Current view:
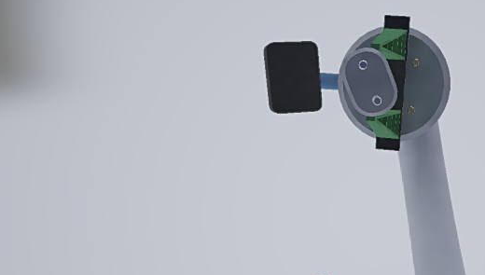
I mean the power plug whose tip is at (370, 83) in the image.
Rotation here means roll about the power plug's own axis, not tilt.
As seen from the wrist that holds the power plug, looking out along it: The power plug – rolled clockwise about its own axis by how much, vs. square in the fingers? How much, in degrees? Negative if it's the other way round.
26

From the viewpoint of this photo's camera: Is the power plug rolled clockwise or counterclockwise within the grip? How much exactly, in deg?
Counterclockwise, 26°

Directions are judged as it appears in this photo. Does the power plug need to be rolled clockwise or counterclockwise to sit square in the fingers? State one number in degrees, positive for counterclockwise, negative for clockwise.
-26
